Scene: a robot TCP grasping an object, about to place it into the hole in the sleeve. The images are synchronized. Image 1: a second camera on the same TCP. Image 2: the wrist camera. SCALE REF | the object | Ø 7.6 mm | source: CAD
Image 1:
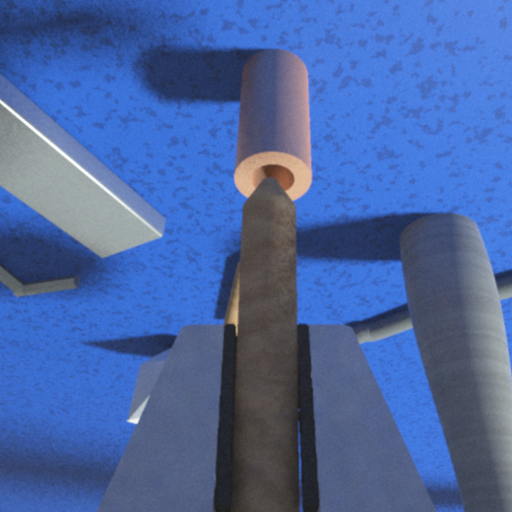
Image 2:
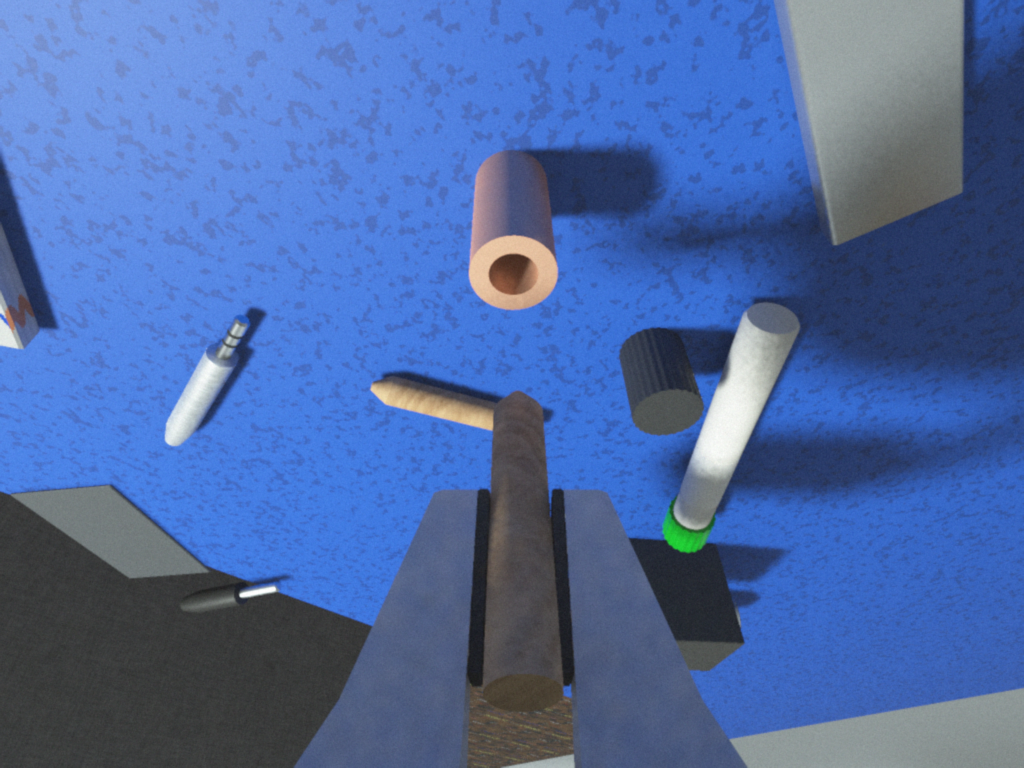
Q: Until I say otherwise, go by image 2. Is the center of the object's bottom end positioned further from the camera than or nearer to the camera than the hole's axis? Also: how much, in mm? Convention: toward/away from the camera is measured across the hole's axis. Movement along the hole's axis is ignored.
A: 13.9 mm further
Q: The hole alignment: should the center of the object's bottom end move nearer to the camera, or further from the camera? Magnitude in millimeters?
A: 13.9 mm nearer
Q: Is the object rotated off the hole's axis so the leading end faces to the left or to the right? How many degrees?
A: 0.3° right
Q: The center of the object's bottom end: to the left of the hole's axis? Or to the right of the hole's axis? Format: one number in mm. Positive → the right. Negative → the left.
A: 0.2
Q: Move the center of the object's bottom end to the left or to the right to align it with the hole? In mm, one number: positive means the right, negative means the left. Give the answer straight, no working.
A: -0.2
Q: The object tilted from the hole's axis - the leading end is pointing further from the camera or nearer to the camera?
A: Further
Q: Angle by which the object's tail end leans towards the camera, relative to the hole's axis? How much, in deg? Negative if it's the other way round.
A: 9.5
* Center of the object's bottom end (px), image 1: (269, 181)
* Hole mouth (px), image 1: (272, 179)
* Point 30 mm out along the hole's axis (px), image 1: (269, 331)
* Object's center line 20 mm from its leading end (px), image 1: (267, 313)
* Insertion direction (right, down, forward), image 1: [0.02, -0.78, 0.62]
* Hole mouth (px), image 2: (513, 274)
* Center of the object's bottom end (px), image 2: (517, 395)
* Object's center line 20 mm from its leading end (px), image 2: (519, 490)
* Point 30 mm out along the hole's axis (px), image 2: (517, 422)
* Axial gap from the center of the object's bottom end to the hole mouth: 13.0 mm
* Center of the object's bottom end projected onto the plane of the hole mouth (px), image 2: (516, 340)
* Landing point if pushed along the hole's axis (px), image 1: (271, 120)
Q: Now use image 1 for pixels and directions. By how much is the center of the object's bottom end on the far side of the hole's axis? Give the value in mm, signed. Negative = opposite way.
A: -13.9
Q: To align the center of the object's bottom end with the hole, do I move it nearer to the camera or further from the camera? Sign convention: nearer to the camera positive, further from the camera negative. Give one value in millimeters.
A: -13.9
